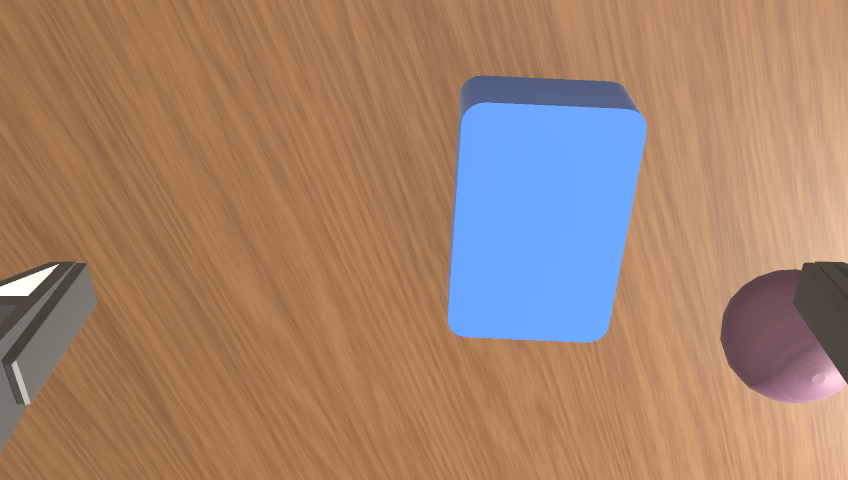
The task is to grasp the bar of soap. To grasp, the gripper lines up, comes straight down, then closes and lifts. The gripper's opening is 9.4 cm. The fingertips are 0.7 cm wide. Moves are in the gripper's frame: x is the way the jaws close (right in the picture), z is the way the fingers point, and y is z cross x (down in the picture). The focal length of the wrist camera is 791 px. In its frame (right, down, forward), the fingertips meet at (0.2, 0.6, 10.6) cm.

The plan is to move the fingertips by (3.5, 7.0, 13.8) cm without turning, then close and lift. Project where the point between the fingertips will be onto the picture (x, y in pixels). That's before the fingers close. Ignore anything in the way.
(548, 233)

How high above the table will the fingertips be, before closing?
1.9 cm

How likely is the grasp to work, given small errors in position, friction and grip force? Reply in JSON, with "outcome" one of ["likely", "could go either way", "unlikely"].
{"outcome": "likely"}
